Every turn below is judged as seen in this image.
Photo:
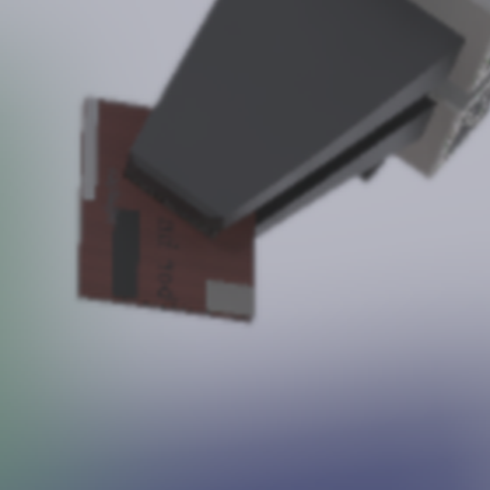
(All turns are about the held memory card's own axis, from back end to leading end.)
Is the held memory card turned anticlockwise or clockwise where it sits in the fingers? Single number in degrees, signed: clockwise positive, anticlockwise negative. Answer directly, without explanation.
4

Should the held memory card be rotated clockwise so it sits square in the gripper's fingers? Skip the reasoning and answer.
No
